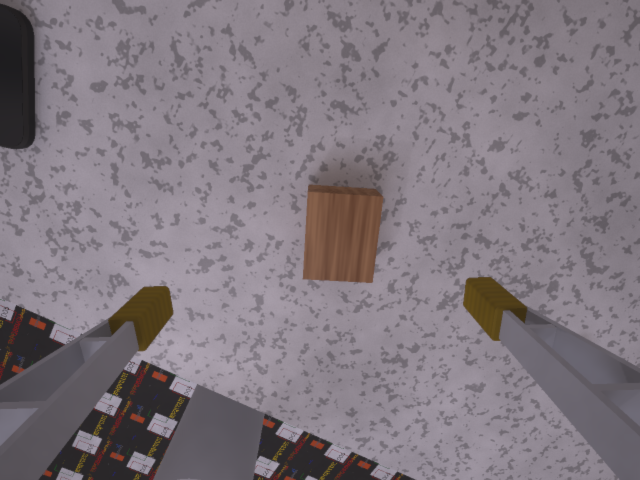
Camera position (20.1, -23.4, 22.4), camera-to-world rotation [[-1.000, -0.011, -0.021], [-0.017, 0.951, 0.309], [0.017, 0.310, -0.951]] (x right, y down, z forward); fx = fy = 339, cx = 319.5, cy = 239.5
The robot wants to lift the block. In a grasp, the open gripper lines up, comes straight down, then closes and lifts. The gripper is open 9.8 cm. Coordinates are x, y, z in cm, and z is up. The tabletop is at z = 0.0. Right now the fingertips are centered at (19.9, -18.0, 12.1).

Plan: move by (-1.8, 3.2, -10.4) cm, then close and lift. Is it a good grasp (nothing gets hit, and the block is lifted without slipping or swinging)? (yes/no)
yes

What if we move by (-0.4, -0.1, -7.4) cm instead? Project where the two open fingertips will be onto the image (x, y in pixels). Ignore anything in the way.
(232, 232) and (413, 227)

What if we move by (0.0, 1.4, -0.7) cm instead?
(184, 325) and (450, 318)

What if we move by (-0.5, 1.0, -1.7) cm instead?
(204, 302) and (453, 295)

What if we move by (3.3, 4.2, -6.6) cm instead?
(168, 311) and (344, 306)
